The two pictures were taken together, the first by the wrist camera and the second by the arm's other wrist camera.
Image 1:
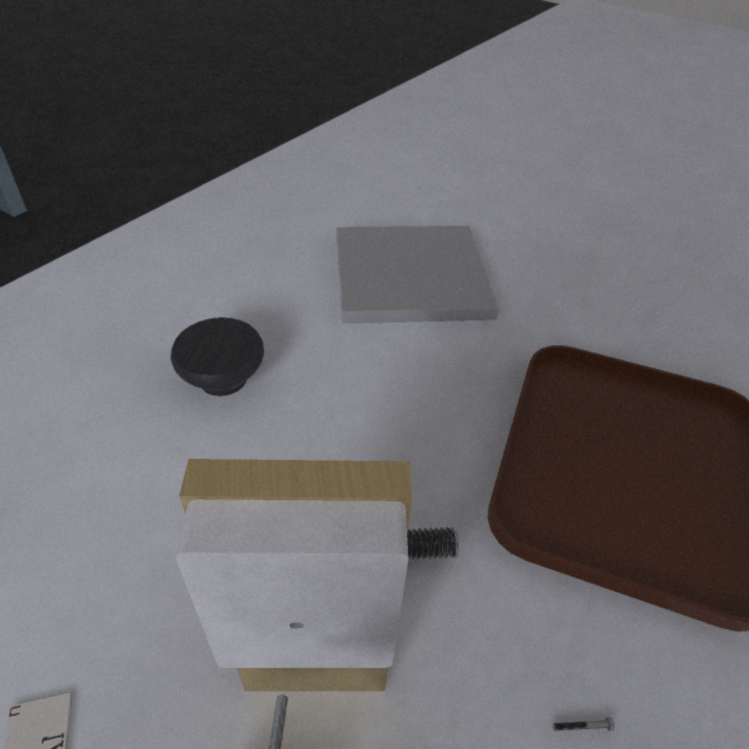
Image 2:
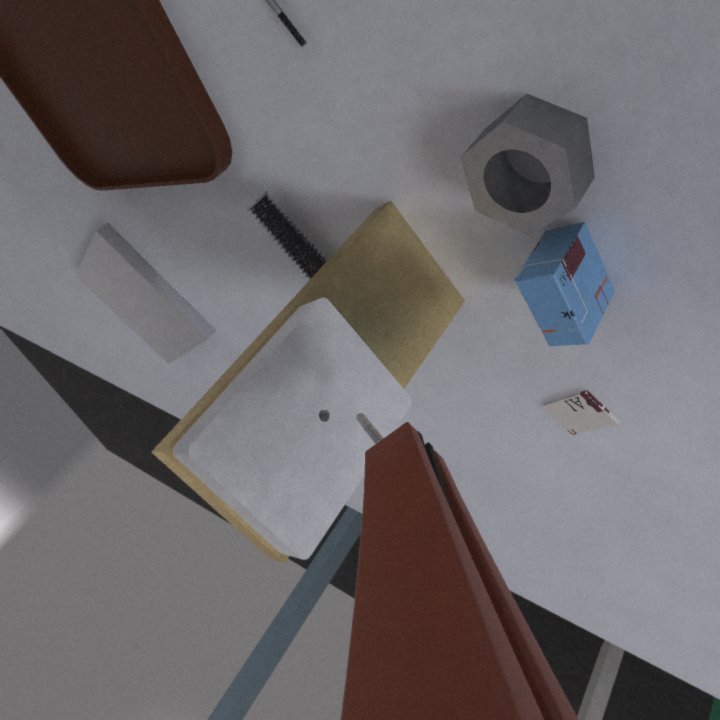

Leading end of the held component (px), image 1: x=282, y=698
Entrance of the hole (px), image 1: x=296, y=626
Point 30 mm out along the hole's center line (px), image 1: x=288, y=737
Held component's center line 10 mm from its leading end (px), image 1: x=277, y=727
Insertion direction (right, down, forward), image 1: [-0.01, -0.71, 0.71]
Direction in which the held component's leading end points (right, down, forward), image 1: [-0.02, -0.27, 0.96]
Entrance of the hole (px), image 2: x=324, y=415
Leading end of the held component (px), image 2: x=360, y=417
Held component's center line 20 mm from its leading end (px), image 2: x=376, y=437
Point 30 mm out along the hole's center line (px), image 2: x=373, y=410
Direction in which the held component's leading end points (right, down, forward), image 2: [-0.25, -0.23, 0.94]
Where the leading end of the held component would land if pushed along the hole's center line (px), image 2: x=328, y=419
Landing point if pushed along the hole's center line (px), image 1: x=288, y=626
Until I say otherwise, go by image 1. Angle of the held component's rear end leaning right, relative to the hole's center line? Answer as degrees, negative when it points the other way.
-3
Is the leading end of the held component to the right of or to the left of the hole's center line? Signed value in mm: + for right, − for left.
-2.4
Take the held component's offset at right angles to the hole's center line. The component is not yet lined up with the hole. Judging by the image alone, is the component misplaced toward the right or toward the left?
Toward the left
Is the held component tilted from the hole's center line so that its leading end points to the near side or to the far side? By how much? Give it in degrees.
Far side, 29°
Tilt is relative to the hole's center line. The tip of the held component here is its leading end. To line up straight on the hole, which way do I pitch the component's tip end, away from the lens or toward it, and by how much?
Toward the lens, 29°
